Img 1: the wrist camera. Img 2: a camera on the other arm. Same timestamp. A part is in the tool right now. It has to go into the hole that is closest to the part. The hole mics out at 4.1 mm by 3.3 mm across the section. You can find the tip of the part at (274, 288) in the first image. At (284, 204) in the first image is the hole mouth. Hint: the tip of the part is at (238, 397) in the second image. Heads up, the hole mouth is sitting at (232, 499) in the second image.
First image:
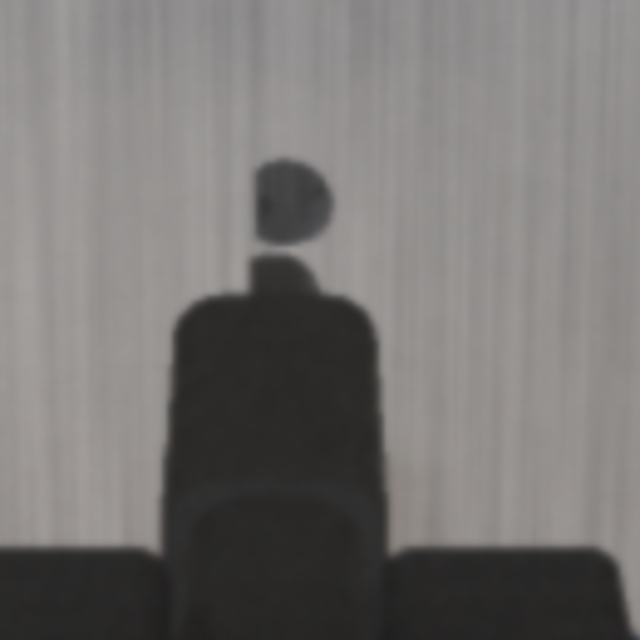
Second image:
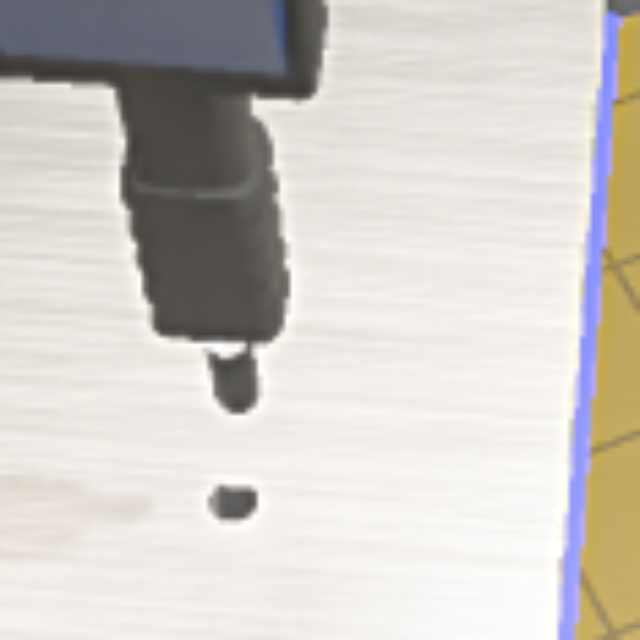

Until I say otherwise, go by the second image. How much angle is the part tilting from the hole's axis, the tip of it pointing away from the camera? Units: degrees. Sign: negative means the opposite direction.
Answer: 0
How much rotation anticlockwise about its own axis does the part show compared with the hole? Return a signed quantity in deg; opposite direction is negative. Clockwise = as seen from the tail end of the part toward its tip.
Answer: 0
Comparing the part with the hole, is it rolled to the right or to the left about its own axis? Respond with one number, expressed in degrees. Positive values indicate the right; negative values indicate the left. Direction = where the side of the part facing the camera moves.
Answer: 0
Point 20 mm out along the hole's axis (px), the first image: (285, 390)
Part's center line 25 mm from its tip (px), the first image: (274, 574)
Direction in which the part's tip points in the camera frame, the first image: [0.00, -0.30, 0.95]
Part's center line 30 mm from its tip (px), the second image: (187, 120)
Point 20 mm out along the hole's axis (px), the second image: (203, 356)
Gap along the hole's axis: 14 mm
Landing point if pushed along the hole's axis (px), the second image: (256, 497)
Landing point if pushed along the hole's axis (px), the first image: (274, 162)
